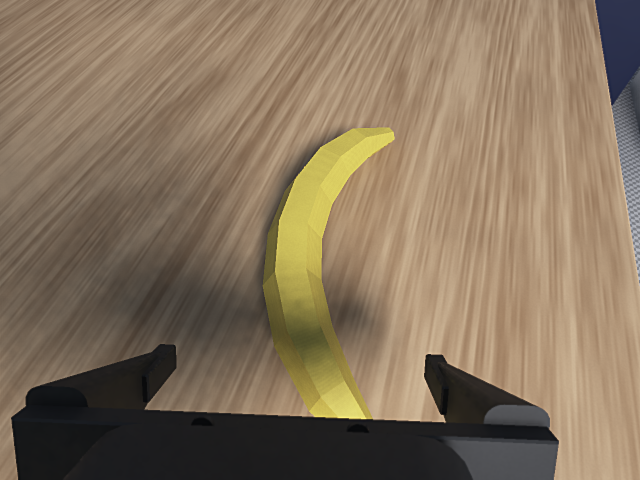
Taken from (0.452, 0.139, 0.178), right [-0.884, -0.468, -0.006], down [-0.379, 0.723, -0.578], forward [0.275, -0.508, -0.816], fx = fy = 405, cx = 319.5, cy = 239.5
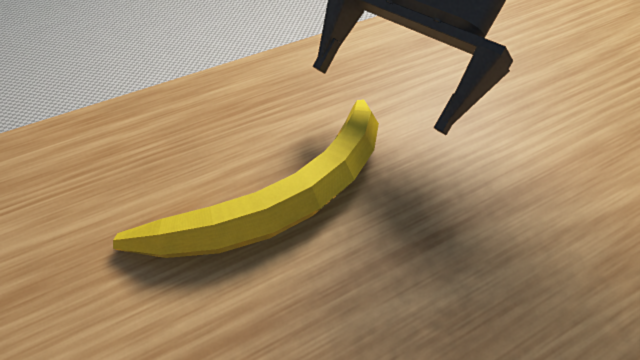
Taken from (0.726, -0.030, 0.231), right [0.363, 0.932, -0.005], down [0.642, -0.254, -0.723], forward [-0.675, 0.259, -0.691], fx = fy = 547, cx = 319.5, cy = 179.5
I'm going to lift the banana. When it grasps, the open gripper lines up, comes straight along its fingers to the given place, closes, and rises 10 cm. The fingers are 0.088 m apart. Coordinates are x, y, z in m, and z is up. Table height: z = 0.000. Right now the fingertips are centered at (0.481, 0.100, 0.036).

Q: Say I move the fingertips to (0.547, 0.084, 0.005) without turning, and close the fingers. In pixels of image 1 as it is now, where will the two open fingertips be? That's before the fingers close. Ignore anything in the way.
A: (110, 288) and (291, 294)

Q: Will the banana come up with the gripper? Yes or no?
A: No

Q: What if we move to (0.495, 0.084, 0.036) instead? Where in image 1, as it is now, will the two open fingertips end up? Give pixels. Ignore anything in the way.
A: (176, 303) and (404, 311)

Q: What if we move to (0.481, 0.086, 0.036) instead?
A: (202, 324) and (438, 332)

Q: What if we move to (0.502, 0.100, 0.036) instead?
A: (133, 331) and (369, 340)

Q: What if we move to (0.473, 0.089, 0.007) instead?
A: (230, 365) and (438, 373)

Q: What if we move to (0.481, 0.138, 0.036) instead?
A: (97, 462) and (382, 475)

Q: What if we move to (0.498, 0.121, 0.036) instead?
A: (99, 387) and (356, 397)

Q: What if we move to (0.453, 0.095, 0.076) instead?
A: (229, 336) and (566, 349)

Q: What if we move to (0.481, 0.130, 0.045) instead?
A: (105, 430) and (396, 443)
